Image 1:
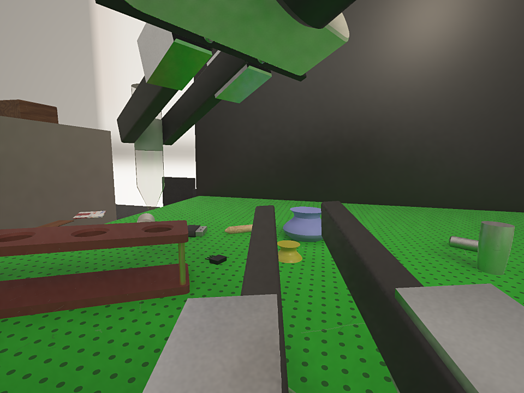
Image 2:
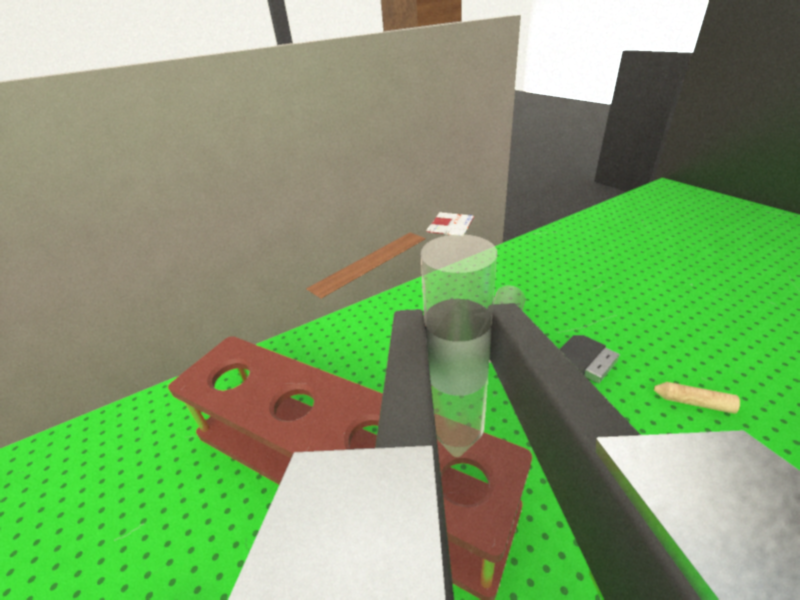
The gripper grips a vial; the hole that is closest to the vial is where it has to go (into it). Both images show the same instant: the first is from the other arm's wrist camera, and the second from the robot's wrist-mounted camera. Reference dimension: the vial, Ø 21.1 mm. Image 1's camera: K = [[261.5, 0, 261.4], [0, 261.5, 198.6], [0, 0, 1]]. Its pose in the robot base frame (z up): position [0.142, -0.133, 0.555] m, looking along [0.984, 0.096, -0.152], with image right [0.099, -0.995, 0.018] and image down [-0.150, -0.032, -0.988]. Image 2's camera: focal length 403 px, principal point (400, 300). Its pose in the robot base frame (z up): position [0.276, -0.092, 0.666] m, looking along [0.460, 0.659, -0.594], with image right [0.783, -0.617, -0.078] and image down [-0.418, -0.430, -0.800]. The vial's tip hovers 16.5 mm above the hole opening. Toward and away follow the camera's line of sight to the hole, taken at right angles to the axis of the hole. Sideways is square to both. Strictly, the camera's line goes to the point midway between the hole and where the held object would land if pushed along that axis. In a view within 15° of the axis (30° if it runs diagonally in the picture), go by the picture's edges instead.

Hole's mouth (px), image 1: (158, 228)
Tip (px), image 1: (151, 209)
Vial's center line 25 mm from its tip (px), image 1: (150, 179)
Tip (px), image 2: (456, 451)
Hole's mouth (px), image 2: (464, 477)
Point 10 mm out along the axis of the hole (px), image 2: (465, 465)
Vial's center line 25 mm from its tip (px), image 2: (456, 413)
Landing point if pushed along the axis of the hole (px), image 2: (456, 472)
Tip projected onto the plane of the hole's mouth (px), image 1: (152, 228)
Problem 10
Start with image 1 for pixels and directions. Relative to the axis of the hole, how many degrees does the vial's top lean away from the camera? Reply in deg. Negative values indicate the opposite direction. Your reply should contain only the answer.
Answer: 0
